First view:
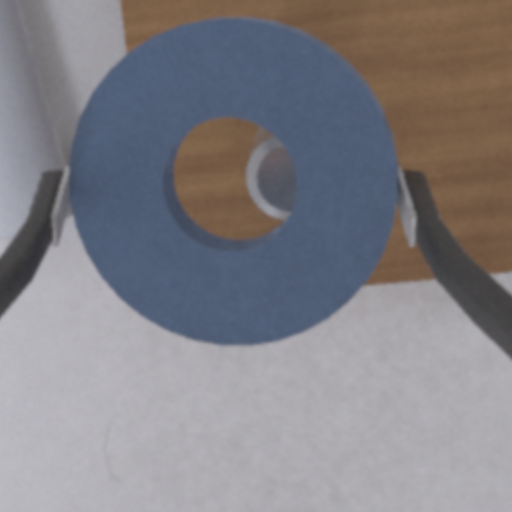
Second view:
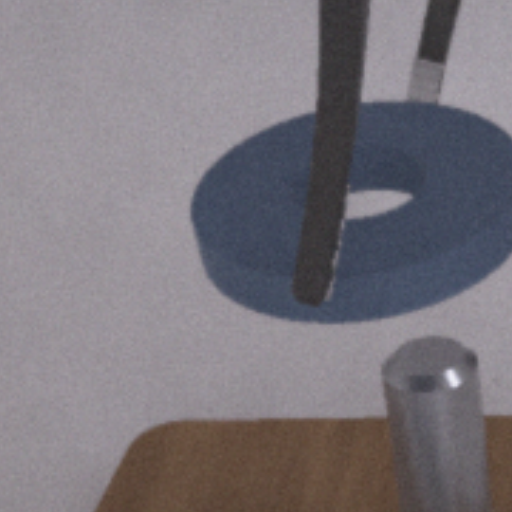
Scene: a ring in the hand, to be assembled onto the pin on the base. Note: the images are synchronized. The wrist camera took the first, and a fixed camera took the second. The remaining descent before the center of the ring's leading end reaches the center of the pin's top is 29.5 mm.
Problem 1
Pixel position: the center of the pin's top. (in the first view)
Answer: (290, 178)
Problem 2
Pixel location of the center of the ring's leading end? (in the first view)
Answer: (237, 176)
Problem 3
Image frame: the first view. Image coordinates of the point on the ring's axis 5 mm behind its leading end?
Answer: (232, 181)
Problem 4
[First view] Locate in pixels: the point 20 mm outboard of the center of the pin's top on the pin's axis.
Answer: (289, 197)
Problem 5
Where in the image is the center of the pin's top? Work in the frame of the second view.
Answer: (428, 355)
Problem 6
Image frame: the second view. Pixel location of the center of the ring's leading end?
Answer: (365, 225)
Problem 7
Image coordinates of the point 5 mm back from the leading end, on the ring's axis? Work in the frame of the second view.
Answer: (361, 199)
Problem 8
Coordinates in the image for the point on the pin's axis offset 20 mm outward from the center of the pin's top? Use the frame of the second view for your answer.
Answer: (416, 253)
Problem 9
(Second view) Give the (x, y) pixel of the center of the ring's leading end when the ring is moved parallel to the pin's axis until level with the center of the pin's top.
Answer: (386, 381)
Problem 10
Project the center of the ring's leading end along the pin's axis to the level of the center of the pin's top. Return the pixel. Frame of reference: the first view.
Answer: (245, 150)
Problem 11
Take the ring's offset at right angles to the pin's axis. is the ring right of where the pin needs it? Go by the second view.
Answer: no
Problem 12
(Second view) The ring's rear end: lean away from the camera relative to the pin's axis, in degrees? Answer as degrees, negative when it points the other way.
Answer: -5.7
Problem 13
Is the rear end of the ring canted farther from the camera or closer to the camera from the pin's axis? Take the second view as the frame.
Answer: closer
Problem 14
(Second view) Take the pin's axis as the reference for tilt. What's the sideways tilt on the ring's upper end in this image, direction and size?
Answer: Left, 1.9°
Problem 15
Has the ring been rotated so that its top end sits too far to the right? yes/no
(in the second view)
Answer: no
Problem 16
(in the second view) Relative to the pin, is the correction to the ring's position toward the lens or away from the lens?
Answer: Away from the lens
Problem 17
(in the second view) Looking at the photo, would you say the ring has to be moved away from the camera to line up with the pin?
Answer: Yes
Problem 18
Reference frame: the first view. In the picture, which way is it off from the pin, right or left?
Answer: left
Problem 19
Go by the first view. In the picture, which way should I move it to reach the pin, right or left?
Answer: right
